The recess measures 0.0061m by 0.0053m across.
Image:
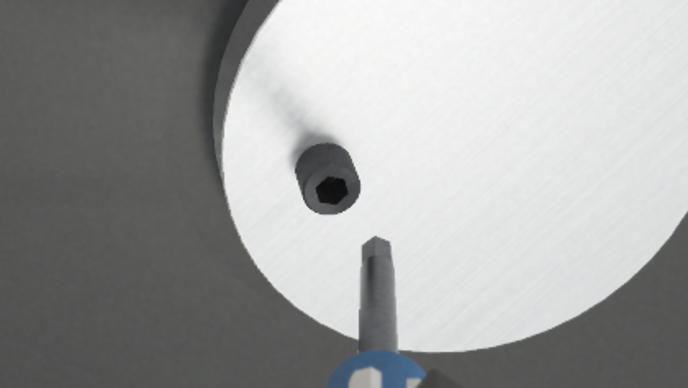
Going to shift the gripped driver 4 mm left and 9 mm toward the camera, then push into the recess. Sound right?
Not yet. Swing the gripped driver's tail end 7 degrees right and 15 degrees away from the camera, pivoting on its tip. Turn it 6 degrees counterclockwise, as seen from its tail end. Then make that move, and slide it straight in.
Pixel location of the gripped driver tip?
[377, 250]
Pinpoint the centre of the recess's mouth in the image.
[331, 190]
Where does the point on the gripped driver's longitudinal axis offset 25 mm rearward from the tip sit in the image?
[377, 306]
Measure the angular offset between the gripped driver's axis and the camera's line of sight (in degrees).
20
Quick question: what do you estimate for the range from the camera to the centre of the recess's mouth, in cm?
25.3 cm
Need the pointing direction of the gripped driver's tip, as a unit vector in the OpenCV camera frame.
[-0.03, -0.28, 0.96]
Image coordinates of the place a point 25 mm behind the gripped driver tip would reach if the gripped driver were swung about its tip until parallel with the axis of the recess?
[409, 335]
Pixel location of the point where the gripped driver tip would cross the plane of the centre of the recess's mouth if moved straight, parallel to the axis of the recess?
[366, 222]
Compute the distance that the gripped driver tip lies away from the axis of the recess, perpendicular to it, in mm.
9
